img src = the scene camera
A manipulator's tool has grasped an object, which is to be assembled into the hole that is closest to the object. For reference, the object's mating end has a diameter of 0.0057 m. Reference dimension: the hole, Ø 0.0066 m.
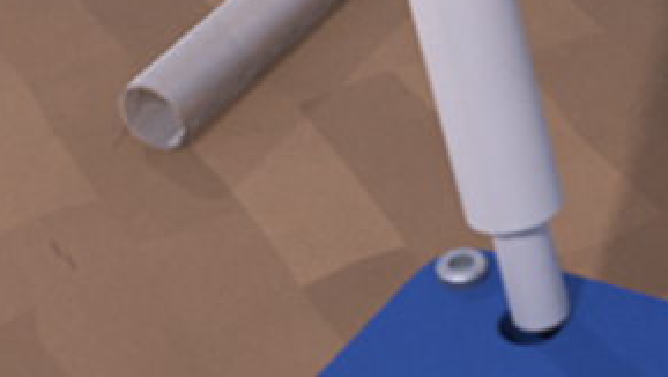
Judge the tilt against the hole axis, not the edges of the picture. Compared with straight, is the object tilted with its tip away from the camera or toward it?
It's tilted with its tip toward the camera.
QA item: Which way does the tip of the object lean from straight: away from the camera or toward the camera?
The tip leans 7.7° toward the camera.
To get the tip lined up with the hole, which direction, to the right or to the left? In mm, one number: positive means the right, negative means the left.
-1.2
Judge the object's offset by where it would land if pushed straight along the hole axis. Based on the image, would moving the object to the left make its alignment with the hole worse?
No
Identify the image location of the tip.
[541, 315]
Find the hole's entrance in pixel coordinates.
[530, 322]
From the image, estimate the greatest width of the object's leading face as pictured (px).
57 px
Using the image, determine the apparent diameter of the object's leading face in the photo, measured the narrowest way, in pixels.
29 px
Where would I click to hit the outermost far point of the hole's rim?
[528, 302]
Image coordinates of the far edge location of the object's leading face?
[540, 300]
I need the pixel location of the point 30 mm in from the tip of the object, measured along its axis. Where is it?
[475, 48]
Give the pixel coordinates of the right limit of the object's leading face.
[569, 309]
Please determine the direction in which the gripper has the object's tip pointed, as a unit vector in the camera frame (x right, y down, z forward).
[0.19, 0.89, 0.42]
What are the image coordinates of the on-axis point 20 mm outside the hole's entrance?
[510, 159]
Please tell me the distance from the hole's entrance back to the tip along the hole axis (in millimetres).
0.6 mm
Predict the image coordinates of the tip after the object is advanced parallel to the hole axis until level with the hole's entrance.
[542, 320]
